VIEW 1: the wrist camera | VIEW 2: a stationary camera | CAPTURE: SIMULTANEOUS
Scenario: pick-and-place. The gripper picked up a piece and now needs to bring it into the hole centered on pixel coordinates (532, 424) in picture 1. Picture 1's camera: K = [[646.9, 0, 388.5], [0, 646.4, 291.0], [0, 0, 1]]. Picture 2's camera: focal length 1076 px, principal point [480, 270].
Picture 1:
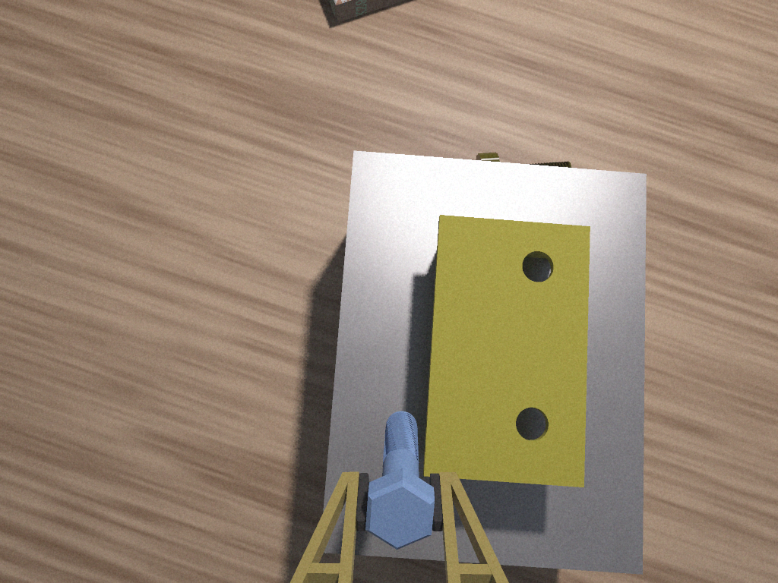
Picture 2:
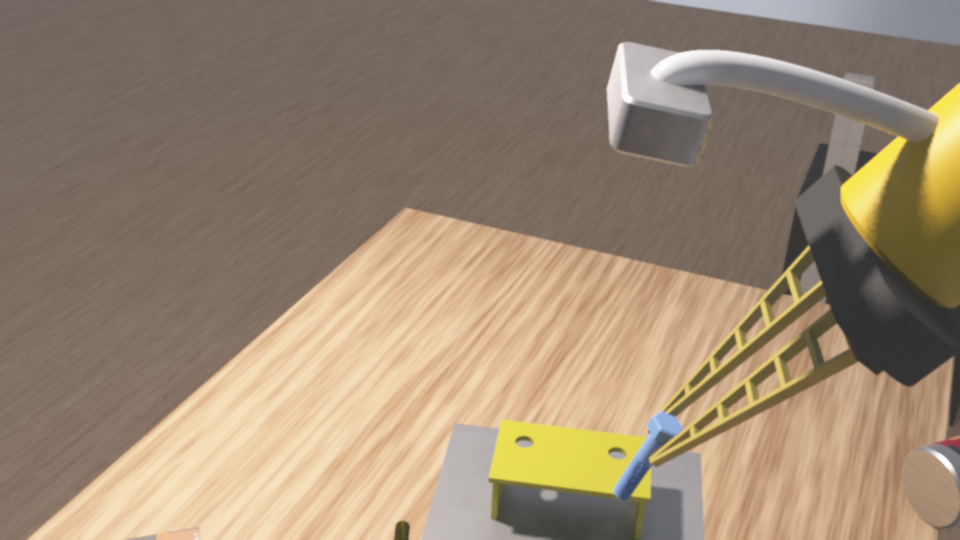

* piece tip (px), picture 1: [401, 425]
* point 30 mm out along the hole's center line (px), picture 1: [558, 428]
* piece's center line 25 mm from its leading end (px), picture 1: [400, 461]
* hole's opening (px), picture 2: [617, 453]
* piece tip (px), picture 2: [621, 493]
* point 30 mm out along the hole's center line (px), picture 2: [622, 410]
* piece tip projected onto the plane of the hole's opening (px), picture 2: [619, 505]
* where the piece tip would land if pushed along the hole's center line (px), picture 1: [400, 423]
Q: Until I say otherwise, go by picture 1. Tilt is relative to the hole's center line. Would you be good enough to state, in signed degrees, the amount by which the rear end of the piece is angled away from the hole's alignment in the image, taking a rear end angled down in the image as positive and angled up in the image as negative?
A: +20°
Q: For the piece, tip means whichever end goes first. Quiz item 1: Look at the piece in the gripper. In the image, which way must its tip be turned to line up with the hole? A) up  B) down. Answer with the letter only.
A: B
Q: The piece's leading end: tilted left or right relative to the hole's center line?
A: right
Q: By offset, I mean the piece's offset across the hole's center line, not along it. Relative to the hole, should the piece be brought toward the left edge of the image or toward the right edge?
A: It should be brought toward the right edge.
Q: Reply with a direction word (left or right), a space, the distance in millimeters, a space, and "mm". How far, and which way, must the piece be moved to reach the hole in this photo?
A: right 43.4 mm
